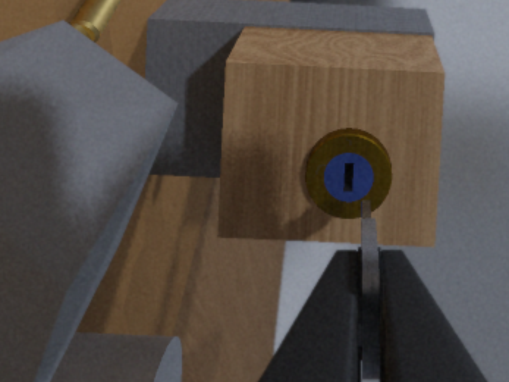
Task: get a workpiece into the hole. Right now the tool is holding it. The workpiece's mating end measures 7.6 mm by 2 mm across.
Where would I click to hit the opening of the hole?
(348, 177)
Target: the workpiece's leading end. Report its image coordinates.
(365, 206)
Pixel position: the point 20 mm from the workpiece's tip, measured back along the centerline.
(367, 249)
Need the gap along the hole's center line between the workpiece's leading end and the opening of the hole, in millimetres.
10.0
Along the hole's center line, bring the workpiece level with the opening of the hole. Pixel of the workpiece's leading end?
(365, 181)
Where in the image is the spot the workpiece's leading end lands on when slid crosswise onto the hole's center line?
(348, 201)
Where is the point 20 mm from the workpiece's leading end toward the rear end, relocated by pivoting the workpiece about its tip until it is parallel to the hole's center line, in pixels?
(367, 267)
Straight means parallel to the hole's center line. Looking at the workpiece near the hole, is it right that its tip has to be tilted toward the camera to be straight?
Yes
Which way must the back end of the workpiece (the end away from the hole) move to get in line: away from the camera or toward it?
Away from the camera
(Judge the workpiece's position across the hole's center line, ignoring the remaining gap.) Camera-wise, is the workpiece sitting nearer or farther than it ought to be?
farther
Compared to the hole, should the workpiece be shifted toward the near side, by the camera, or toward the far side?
Toward the near side, 1.2 mm.
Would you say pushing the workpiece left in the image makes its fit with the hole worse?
No
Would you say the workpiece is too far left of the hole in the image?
No
